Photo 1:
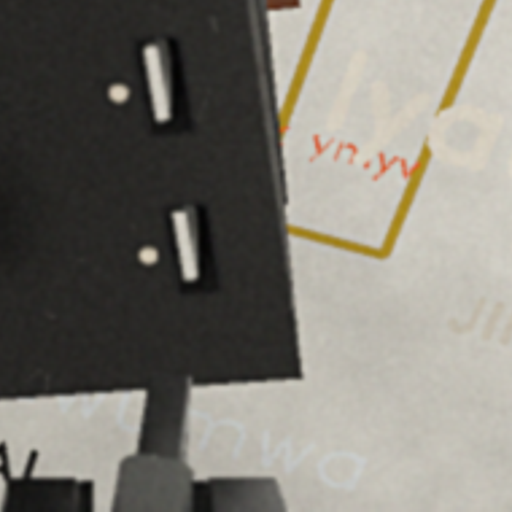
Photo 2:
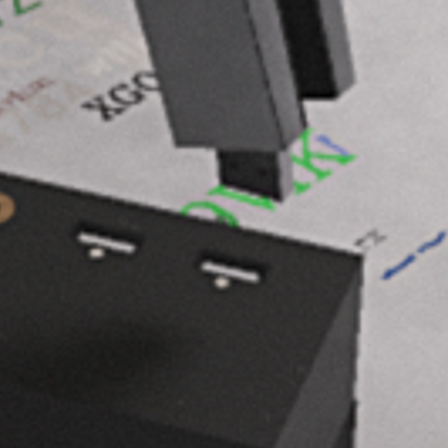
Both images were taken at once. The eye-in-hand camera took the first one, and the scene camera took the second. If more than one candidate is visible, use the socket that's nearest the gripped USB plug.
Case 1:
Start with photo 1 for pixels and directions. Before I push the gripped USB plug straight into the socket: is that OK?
Not yet. Tilt the gripped USB plug's tail end 5° right and 4° farther from the camera, pivoting on its tip. Twist it 10° counterclockwise, as seen from its tail end. Shift the gripped USB plug 2.4 mm right and 5.3 mm closer to the camera. Then guide it straight in.
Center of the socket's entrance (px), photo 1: [192, 249]
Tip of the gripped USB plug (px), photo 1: [169, 419]
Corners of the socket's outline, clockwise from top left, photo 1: [163, 207], [206, 204], [220, 290], [179, 294]
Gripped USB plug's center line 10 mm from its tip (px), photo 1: [158, 495]
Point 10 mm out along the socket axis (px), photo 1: [192, 310]
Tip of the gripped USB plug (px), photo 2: [256, 187]
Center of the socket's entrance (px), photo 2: [231, 265]
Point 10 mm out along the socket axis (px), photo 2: [233, 218]
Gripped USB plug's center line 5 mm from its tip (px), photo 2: [254, 164]
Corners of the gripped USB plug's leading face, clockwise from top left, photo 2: [231, 170], [295, 188], [282, 205], [218, 186]
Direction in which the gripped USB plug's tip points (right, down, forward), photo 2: [0.09, 0.80, 0.59]
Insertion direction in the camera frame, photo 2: [0.00, 0.83, 0.56]
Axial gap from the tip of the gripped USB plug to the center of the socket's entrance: 20.1 mm
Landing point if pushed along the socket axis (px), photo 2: [253, 282]
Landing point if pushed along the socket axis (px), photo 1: [172, 284]
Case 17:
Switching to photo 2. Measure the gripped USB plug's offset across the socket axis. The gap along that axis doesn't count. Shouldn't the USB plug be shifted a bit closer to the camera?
No
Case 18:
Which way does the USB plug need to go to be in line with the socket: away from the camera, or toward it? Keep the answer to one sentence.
It needs to go away from the camera.
